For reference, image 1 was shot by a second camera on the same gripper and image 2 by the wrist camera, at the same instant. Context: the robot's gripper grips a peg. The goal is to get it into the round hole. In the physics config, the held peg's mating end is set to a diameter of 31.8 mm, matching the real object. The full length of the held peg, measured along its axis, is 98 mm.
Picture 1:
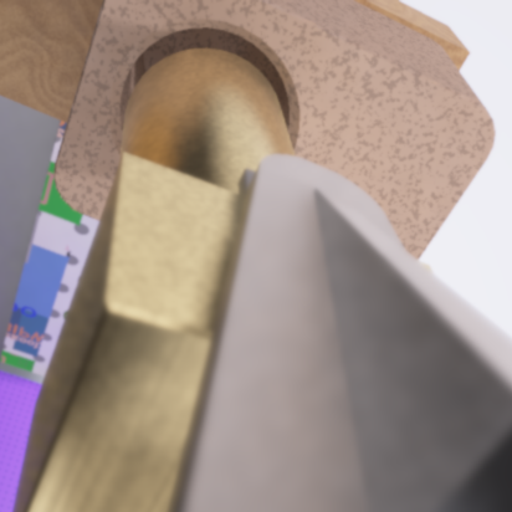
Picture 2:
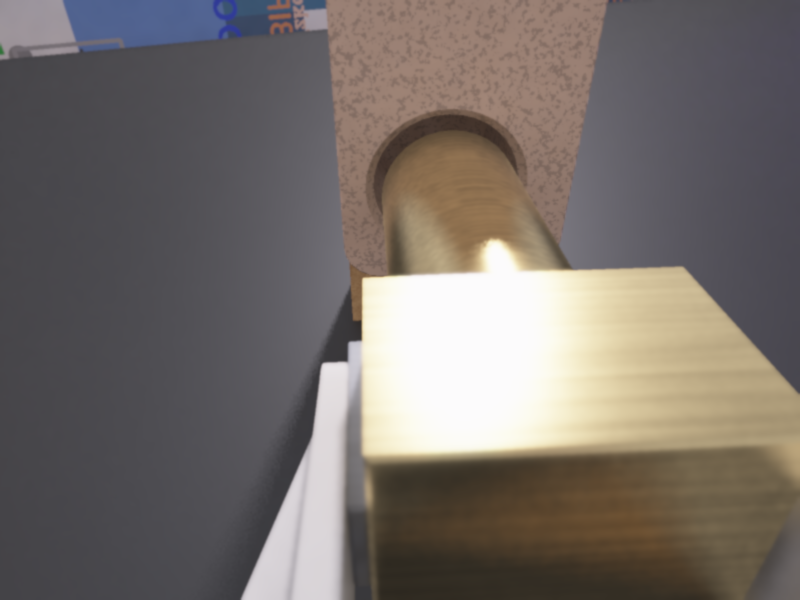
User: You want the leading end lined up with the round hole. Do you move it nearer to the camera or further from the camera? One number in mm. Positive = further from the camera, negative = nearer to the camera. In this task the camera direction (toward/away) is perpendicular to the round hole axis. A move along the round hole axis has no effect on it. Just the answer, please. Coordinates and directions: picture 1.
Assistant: 0.0
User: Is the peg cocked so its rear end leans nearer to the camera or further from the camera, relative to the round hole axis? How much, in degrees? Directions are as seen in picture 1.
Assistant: 1° further
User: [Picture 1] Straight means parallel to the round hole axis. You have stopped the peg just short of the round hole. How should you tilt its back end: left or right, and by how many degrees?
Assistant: Left, 5°
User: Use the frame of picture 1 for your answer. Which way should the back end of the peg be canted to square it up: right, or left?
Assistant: It should be canted left.
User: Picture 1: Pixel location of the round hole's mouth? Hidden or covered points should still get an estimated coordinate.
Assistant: (204,121)
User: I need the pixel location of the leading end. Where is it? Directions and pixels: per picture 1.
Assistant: (203,126)
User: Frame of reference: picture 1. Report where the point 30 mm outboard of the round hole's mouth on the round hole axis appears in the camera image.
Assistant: (194,183)
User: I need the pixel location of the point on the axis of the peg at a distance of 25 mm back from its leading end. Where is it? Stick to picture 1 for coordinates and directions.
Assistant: (208,182)
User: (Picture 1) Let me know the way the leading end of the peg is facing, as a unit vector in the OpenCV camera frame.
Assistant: [-0.06, -0.64, 0.76]
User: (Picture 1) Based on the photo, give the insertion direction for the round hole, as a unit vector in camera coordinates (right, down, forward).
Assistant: [0.03, -0.62, 0.79]
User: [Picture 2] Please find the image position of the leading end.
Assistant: (448,193)
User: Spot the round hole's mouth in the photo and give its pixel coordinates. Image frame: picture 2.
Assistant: (446,188)
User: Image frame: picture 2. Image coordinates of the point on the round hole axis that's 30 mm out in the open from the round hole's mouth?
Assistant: (464,259)
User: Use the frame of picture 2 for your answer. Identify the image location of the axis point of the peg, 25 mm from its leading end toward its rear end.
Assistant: (463,242)
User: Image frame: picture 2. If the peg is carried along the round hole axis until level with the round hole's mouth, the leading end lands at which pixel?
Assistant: (446,188)
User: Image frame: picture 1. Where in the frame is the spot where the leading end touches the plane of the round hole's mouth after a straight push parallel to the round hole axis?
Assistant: (204,121)
